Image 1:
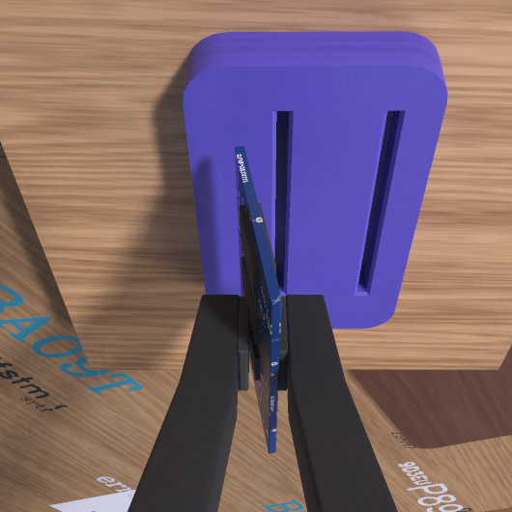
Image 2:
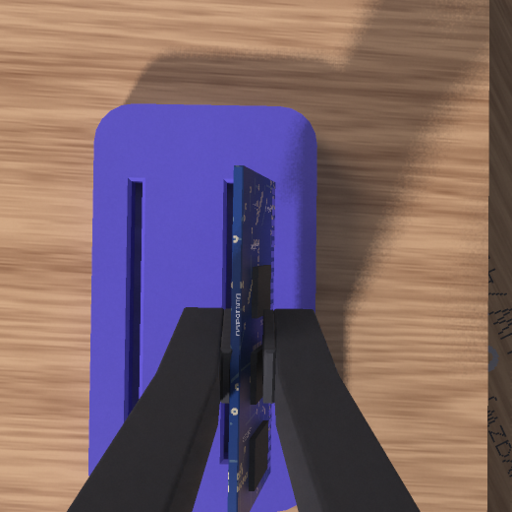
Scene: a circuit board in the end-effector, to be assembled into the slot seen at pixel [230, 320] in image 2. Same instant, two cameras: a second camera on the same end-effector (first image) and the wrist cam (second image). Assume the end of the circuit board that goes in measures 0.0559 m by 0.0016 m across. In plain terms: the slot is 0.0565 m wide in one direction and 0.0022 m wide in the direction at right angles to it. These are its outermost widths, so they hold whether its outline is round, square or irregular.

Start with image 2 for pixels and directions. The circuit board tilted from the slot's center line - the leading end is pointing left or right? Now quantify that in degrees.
right, 11°

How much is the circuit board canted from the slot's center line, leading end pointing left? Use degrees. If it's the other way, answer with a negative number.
-11

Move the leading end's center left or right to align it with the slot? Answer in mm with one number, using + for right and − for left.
-7.7

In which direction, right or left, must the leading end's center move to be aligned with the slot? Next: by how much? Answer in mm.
left, 7.7 mm

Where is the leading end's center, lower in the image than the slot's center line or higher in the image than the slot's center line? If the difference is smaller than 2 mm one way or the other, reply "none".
none
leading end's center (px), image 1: (242, 246)
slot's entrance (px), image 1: (280, 217)
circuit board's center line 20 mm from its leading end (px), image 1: (261, 331)
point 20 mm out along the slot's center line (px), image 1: (282, 298)
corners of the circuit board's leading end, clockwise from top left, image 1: (234, 149), (243, 148), (248, 319), (241, 320)
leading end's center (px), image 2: (269, 326)
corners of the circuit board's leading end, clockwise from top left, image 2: (267, 186), (275, 186), (270, 467), (262, 467)
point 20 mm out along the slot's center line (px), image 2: (227, 332)
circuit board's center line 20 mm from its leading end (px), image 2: (249, 339)
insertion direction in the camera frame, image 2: [-0.04, 0.02, 1.00]
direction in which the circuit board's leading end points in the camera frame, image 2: [0.15, 0.02, 0.99]
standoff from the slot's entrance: 7.8 mm
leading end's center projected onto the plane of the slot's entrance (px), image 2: (268, 322)
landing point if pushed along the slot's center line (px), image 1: (243, 216)

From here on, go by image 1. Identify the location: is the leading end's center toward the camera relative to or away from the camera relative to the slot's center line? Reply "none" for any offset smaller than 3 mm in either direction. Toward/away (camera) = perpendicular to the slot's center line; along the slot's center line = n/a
none
